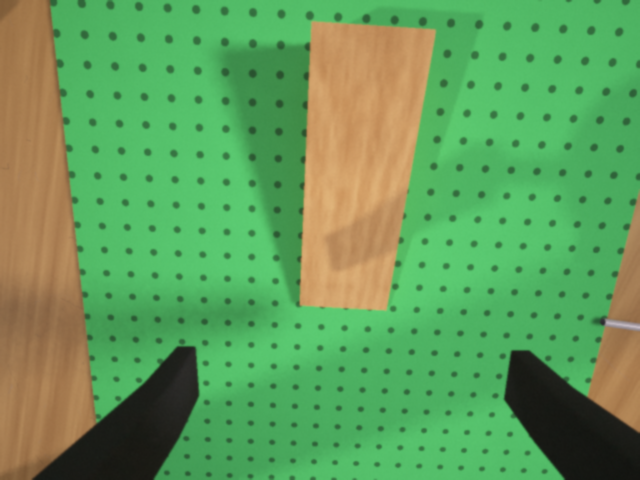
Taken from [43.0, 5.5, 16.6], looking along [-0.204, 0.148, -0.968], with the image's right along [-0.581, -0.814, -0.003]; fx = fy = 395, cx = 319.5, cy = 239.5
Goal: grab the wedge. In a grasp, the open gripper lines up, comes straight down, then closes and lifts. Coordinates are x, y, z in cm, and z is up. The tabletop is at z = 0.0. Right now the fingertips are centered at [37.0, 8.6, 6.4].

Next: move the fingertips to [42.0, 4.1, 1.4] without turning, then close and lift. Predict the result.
It's held firmly, and lifts cleanly.
